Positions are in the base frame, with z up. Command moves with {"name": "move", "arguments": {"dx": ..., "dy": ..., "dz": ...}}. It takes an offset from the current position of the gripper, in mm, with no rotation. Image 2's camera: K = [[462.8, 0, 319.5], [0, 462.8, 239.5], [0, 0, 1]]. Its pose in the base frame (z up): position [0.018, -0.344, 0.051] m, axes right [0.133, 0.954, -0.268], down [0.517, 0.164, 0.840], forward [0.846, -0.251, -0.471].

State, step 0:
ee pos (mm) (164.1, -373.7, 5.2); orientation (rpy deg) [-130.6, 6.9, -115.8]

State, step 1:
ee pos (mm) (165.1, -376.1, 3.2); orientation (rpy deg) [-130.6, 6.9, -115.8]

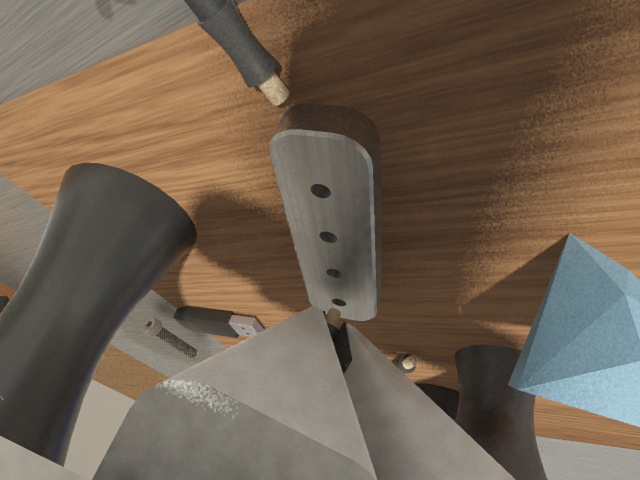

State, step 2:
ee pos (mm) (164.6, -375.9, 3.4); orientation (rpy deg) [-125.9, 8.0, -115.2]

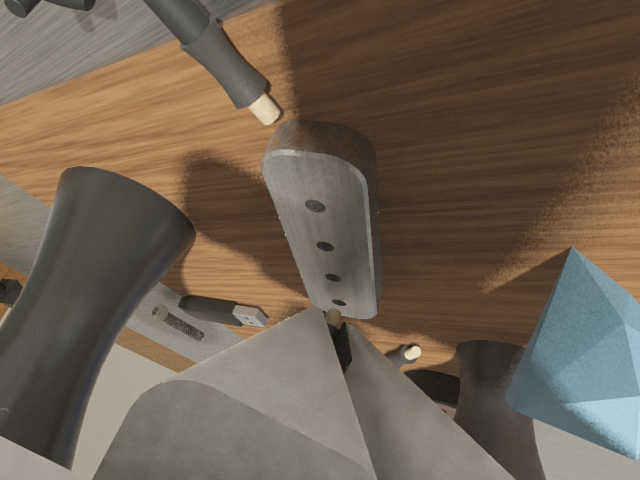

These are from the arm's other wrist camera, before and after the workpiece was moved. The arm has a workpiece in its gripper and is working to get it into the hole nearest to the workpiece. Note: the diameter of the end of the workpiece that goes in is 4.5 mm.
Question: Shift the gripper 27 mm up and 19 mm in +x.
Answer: {"name": "move", "arguments": {"dx": 19.0, "dy": 0.0, "dz": 27.0}}
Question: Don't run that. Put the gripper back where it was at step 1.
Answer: {"name": "move", "arguments": {"dx": 0.5, "dy": -0.2, "dz": -0.2}}
